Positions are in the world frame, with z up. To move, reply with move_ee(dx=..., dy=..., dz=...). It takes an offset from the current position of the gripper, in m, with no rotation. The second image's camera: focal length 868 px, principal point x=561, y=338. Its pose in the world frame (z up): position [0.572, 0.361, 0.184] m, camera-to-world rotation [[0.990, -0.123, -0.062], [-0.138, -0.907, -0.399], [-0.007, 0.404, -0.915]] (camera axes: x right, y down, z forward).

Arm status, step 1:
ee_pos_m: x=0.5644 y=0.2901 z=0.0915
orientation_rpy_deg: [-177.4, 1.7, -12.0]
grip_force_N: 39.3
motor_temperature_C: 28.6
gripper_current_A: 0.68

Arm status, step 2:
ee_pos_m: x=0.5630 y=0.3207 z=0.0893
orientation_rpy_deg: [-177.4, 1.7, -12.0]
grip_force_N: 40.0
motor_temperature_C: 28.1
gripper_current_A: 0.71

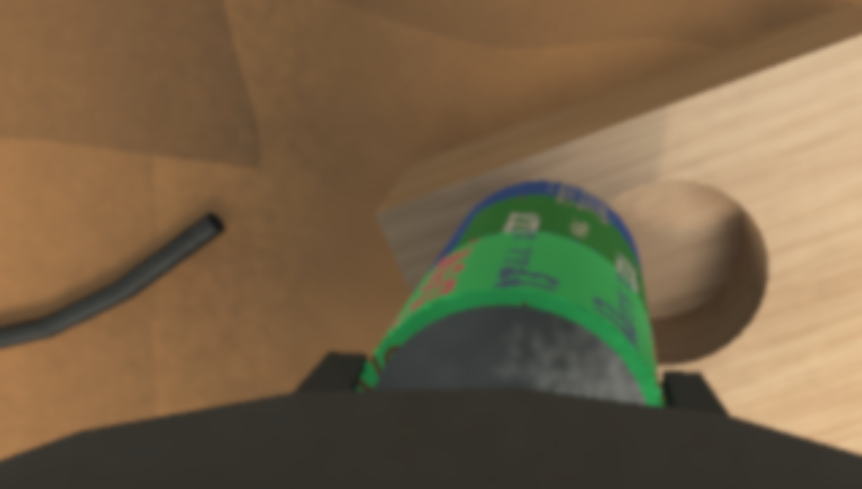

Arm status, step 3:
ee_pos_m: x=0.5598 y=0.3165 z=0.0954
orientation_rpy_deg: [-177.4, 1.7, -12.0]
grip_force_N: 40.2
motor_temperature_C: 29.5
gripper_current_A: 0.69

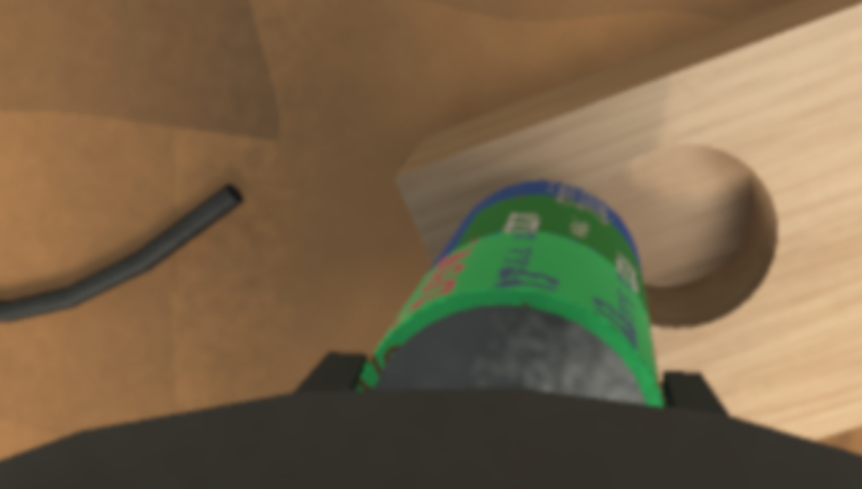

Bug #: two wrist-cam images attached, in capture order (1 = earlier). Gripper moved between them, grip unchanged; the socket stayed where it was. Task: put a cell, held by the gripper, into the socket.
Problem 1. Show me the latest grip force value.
40.2 N

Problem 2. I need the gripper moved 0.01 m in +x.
move_ee(dx=0.0100, dy=0.0000, dz=0.0000)

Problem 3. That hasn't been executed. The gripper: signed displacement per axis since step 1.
x=-0.0046 y=0.0264 z=0.0039
